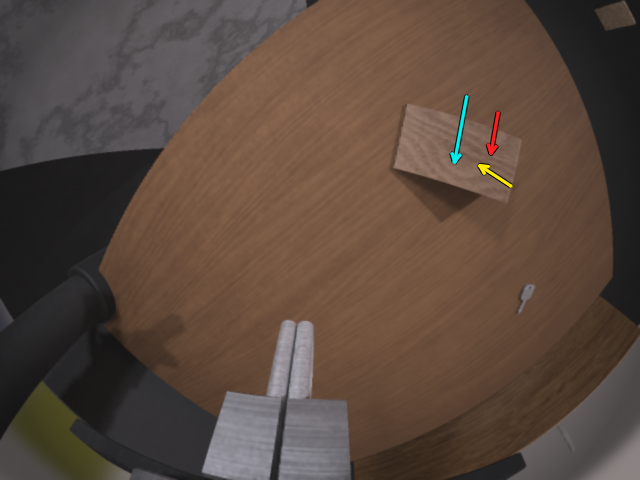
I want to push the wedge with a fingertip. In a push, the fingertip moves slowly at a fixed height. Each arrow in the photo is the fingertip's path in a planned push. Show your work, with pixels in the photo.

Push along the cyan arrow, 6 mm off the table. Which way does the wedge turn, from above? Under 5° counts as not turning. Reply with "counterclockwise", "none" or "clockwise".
Center of mass: [469, 156]
Path: [466, 96] to [454, 162]
Looking along the push, its line passes 9 mm right of the center of mass.
Pushing on the right turns it counterclockwise.
Answer: counterclockwise
